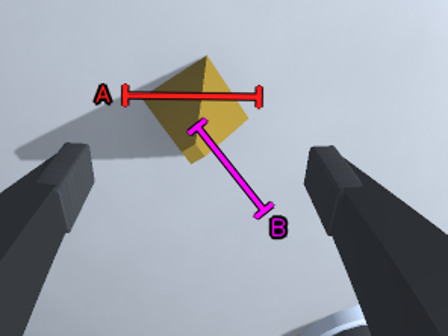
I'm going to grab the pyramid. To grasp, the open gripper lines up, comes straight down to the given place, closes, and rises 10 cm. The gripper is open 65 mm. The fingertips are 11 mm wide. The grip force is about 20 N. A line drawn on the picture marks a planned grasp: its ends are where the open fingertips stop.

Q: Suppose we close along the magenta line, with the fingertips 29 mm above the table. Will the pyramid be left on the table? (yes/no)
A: yes
